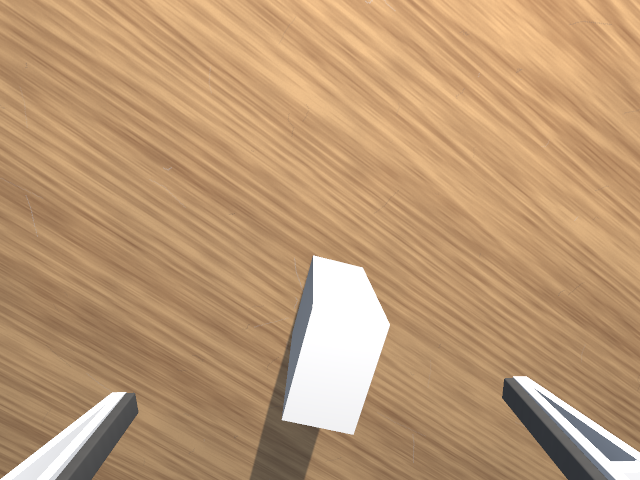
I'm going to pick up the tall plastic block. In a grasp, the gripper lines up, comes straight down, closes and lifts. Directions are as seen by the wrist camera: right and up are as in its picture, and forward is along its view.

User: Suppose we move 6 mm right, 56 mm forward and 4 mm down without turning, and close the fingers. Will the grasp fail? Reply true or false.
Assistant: false
